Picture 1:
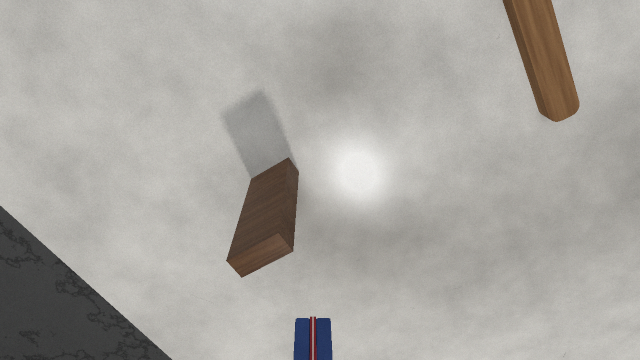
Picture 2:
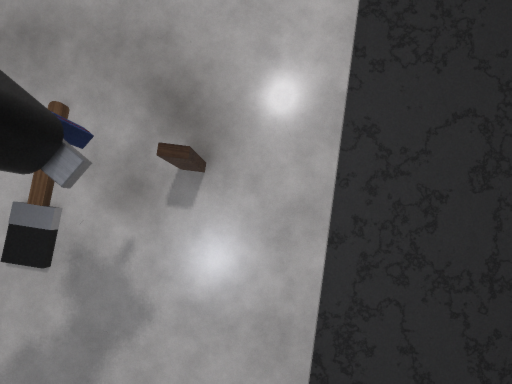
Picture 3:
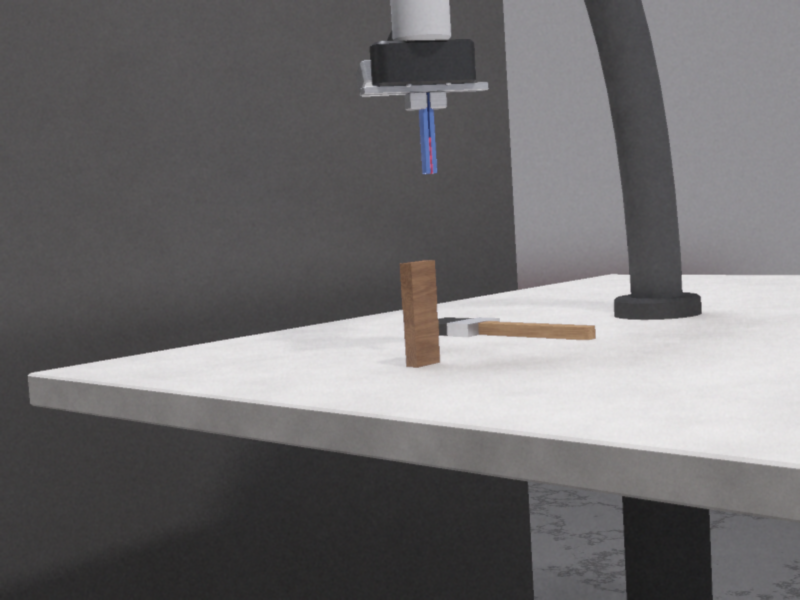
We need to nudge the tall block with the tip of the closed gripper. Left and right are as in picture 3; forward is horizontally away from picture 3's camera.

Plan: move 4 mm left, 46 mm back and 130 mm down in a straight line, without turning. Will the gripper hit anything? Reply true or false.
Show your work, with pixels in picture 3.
Path of the gripper's tip: (429, 173) to (434, 331)
Height above the table: 158 mm to 28 mm
After 78 mm, a finger hits the tall block at (433, 261).
Answer: true
